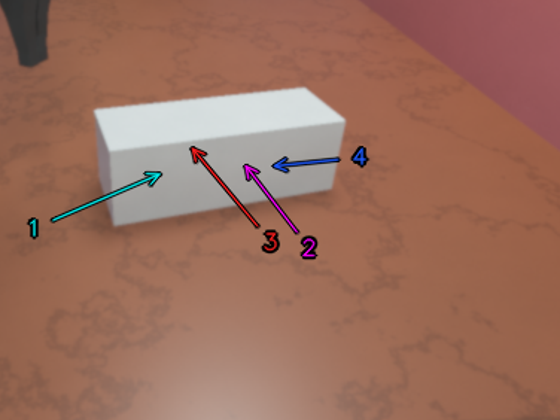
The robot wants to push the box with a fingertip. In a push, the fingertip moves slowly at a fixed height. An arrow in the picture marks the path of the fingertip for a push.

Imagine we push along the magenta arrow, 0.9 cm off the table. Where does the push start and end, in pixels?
From (296, 232) to (245, 166)

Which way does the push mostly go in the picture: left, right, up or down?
up

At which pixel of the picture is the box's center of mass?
(217, 151)

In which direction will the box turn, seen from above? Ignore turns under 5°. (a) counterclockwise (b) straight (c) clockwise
a
